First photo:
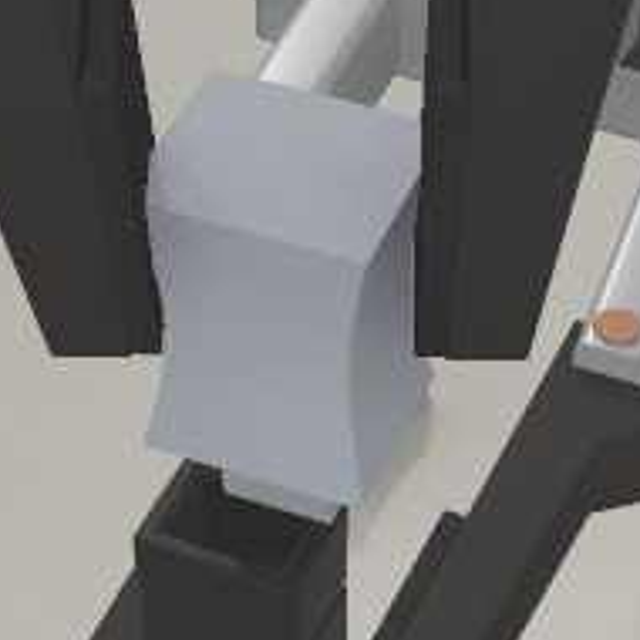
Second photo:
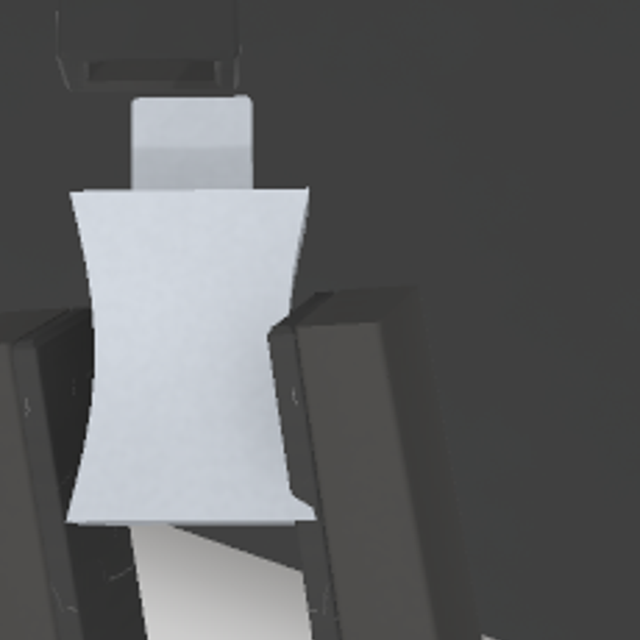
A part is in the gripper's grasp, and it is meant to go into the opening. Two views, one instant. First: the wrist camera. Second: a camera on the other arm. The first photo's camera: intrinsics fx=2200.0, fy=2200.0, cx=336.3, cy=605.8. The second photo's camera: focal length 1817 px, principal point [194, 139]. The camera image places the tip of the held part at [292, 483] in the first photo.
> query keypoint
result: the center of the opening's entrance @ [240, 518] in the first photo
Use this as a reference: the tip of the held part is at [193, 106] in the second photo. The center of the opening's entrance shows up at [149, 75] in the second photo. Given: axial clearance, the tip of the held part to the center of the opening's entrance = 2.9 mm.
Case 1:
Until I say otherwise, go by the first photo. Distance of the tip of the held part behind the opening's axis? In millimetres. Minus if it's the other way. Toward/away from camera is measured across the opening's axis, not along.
0.6
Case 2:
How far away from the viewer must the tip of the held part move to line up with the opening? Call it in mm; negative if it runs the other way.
-0.6
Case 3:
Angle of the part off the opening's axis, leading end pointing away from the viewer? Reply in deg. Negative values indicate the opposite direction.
0.0
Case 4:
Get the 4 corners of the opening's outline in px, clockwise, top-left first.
[201, 467], [319, 506], [281, 570], [161, 529]
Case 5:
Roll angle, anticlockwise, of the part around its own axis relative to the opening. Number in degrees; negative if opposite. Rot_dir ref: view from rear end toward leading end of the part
1.7
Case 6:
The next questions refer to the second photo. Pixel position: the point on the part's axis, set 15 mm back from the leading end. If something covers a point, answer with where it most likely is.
[194, 317]
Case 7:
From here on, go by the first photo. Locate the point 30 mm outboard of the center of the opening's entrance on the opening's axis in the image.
[224, 191]
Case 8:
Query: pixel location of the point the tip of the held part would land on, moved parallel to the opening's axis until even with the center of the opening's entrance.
[293, 510]
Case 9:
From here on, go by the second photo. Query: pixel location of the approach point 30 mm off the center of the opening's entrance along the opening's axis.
[149, 498]
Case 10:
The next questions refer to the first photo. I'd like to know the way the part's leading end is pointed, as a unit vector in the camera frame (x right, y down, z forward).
[0.00, 0.63, 0.77]
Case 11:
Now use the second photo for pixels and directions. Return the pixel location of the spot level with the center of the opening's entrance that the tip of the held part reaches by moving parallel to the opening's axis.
[193, 67]
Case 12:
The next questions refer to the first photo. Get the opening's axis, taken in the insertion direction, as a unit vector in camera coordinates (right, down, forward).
[0.00, 0.63, 0.77]
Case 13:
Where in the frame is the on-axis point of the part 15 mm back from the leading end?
[289, 328]
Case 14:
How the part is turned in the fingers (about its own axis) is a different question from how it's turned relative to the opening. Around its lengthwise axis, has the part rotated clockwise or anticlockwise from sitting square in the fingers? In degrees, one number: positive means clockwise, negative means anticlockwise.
21.1
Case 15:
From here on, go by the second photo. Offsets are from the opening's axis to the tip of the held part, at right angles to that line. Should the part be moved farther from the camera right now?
Yes
